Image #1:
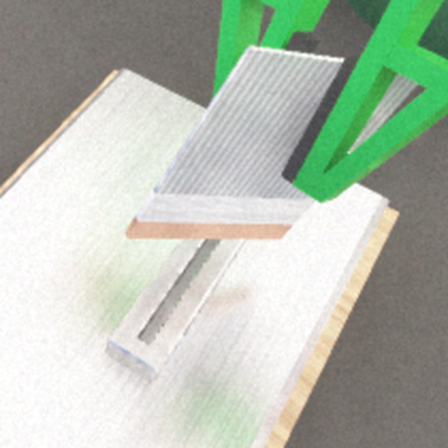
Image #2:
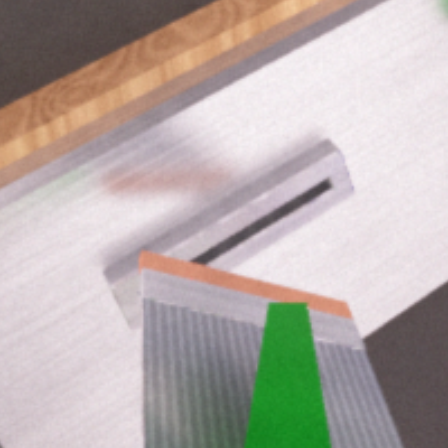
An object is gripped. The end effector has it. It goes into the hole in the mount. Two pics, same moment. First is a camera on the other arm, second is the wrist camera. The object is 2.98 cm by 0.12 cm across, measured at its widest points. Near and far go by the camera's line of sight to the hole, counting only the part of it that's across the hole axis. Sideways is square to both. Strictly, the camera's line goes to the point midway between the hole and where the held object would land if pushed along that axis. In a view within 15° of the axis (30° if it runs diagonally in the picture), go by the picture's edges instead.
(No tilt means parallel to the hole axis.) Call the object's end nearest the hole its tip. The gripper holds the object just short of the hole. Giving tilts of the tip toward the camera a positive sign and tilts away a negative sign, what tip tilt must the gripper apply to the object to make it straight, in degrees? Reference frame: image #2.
+12°
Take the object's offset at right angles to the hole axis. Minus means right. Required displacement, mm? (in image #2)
-2 mm
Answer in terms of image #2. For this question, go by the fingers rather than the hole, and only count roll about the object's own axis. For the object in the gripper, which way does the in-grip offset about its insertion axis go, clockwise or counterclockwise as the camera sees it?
clockwise
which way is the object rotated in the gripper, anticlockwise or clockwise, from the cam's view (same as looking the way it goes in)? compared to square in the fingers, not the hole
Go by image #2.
clockwise
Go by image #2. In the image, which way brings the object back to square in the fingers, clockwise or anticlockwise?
anticlockwise
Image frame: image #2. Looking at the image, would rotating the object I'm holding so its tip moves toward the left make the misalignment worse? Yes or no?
No
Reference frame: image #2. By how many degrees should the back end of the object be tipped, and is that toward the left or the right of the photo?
11°, toward the right.
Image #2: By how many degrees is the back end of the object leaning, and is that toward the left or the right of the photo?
11°, toward the left.
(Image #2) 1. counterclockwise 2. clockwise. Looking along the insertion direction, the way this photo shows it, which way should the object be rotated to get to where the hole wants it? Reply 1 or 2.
1
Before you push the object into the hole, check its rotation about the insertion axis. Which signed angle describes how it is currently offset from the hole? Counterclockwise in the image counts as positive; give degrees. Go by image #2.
-41°
